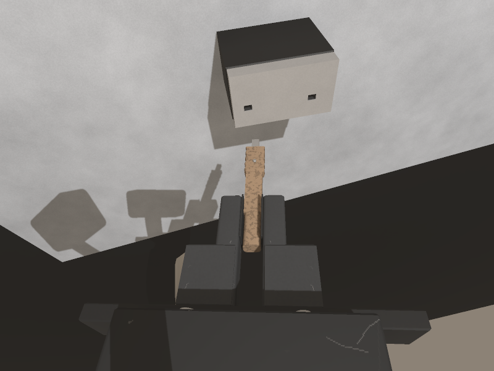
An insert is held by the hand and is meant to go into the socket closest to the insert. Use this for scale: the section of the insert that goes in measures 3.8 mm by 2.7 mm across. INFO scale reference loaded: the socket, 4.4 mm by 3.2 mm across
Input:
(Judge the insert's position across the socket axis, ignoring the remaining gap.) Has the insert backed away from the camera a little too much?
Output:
Yes
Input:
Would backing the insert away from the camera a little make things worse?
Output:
Yes
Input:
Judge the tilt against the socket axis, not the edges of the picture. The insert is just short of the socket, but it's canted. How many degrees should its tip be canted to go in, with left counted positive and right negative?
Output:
+12°
